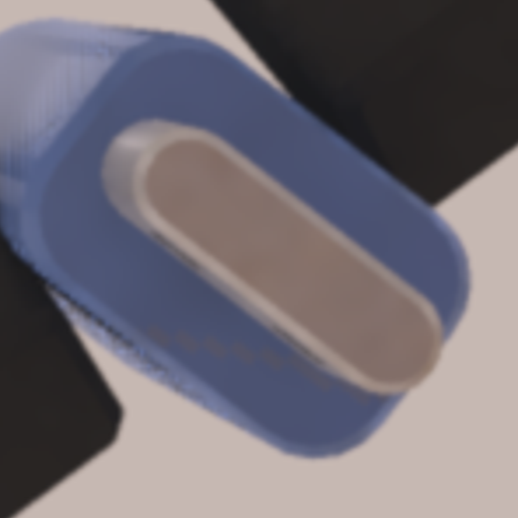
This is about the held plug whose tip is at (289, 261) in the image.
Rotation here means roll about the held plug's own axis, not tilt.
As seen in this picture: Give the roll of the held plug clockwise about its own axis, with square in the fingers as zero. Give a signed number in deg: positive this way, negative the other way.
-16.0

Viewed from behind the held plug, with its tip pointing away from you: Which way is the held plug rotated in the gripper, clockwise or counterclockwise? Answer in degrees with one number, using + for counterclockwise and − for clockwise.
-16.0

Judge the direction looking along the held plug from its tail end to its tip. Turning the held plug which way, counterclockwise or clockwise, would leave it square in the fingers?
counterclockwise
